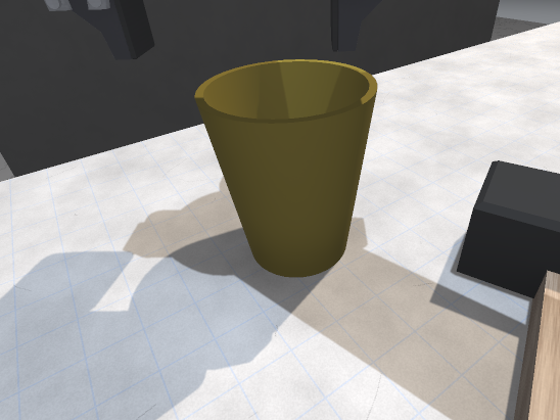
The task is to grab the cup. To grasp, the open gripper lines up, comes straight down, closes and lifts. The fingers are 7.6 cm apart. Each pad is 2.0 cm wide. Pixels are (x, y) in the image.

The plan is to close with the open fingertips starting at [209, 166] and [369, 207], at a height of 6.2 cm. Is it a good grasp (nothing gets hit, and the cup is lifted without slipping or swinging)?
No.
